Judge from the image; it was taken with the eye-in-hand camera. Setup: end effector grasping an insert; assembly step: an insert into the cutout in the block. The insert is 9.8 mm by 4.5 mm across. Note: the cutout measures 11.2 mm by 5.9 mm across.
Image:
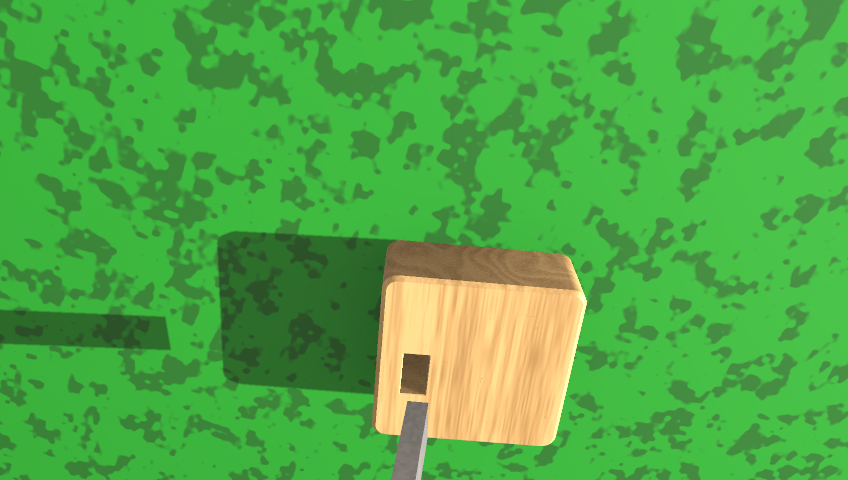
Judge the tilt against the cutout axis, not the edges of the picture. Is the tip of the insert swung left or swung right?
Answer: It's swung right.

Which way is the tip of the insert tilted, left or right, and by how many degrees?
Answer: Right, 6 degrees

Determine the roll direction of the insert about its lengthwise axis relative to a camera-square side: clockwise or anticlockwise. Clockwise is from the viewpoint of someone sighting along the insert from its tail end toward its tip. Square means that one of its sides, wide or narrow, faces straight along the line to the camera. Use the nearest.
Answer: Anticlockwise

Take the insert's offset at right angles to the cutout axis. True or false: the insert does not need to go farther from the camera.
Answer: True

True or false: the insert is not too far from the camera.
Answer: False

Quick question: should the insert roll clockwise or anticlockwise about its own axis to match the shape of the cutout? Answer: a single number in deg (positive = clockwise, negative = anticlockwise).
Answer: 4

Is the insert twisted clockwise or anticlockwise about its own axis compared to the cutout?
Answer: Anticlockwise

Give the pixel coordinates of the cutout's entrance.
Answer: x=414, y=374

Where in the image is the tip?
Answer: x=417, y=419

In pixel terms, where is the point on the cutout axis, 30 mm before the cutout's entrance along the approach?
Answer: x=411, y=473

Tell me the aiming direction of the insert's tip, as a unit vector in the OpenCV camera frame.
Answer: [0.11, -0.43, 0.89]

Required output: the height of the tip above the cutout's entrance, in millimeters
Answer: 10.5

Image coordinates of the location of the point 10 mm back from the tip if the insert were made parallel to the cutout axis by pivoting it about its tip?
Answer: x=416, y=453

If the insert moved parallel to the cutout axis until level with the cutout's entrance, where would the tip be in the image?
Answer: x=418, y=388
